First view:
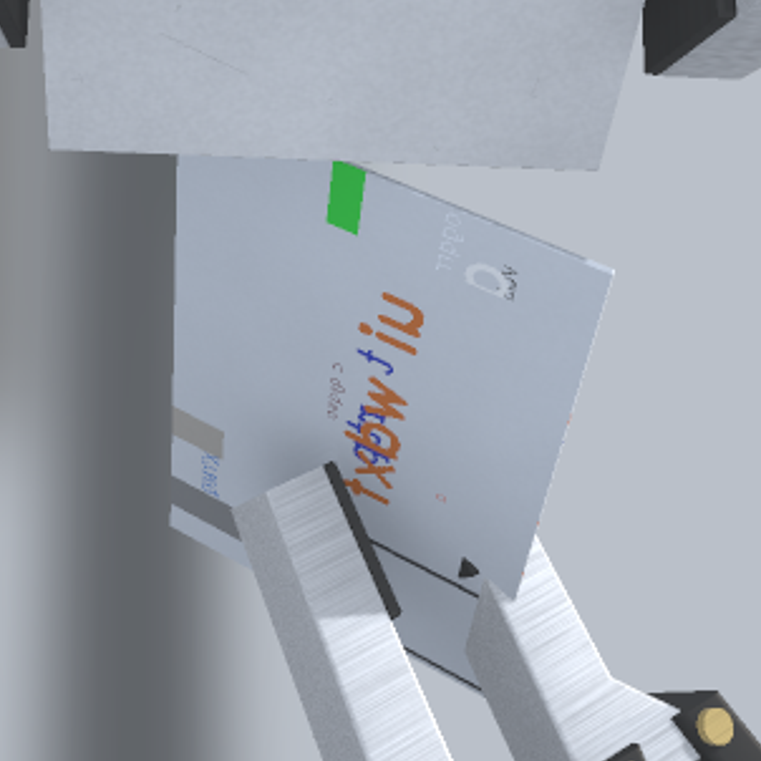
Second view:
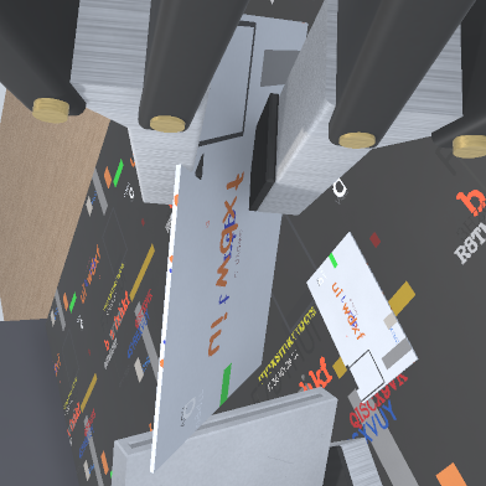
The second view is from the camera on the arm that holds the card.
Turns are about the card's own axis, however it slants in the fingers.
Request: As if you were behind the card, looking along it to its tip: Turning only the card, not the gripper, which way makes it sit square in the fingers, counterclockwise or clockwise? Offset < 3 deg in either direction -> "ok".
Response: Counterclockwise
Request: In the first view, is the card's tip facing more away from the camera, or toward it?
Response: Toward
